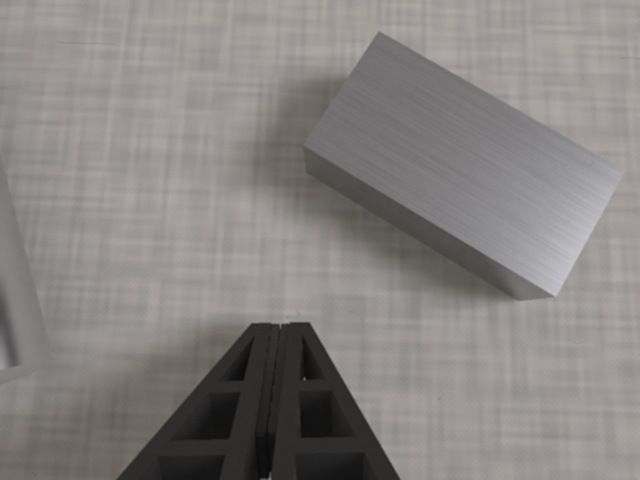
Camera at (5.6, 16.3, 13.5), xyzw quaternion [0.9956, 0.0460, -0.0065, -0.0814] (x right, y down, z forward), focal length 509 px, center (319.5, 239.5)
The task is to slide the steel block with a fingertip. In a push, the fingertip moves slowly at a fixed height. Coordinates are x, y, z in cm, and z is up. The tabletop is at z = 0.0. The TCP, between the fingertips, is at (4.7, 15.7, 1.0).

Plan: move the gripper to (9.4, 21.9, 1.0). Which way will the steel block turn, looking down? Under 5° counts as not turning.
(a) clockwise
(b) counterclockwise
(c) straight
a

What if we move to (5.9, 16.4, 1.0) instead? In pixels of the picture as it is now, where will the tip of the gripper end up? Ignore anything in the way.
(335, 319)

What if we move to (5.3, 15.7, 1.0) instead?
(308, 344)
